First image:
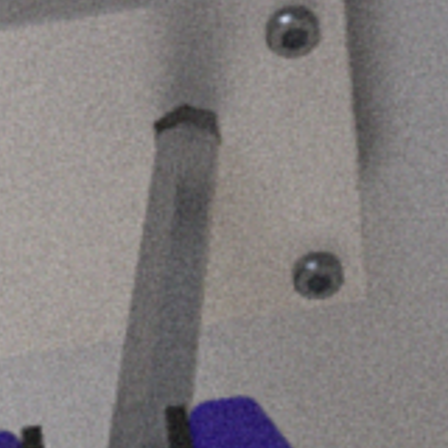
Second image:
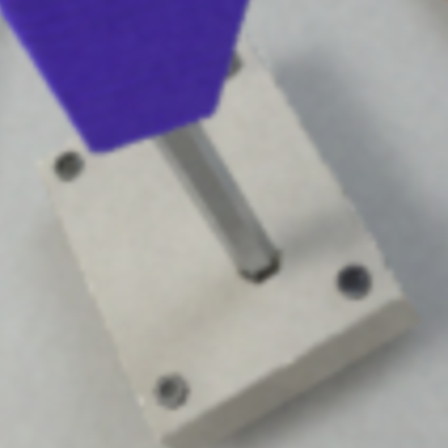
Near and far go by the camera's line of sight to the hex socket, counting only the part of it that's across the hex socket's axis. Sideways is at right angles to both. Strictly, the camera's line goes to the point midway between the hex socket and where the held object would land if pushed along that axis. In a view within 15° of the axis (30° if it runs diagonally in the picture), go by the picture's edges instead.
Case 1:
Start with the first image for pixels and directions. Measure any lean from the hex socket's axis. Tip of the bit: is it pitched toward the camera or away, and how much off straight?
Away, 4.8°
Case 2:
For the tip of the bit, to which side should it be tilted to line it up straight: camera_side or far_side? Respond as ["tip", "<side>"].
["tip", "camera_side"]
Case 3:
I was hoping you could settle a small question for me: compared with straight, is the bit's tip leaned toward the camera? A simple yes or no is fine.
No
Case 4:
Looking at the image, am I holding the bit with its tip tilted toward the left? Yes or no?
No
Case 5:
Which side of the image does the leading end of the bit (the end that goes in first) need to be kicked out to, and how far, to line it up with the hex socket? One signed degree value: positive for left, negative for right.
12.9°
